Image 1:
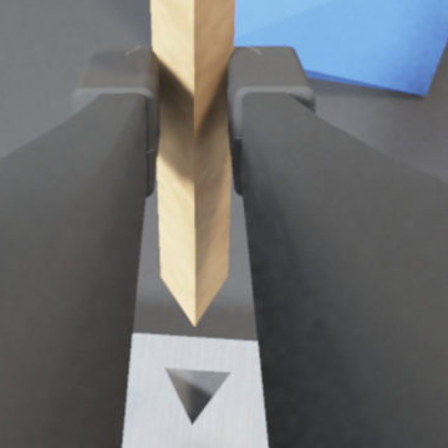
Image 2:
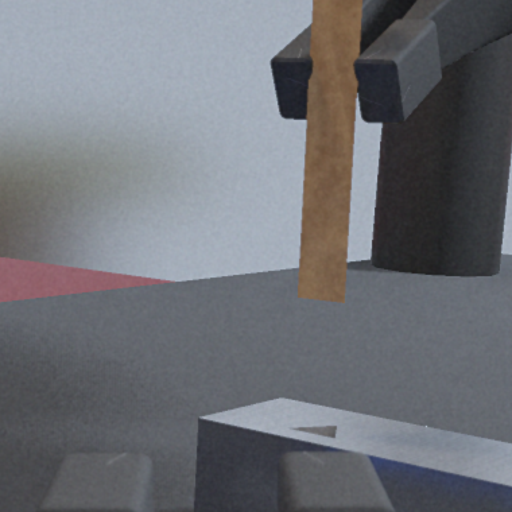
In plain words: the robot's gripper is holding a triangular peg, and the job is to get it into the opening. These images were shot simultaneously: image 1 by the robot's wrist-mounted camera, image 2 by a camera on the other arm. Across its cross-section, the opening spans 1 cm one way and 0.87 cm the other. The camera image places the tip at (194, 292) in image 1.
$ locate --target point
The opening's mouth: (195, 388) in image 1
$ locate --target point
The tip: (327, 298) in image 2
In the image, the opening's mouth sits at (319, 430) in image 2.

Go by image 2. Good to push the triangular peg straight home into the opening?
Not yet. Turn the triangular peg 6 degrees clockwise, as seen from its back end. Then push it straight in.
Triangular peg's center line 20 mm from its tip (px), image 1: (194, 189)
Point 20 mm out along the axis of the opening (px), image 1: (194, 306)
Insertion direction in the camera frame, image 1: [-0.01, 0.79, 0.62]
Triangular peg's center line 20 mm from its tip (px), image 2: (334, 179)
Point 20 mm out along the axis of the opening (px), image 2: (327, 316)
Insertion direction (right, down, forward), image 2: [-0.06, 0.98, 0.20]
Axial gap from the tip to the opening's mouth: 22.9 mm
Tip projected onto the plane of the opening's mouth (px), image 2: (318, 430)
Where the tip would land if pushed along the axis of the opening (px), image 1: (196, 387)
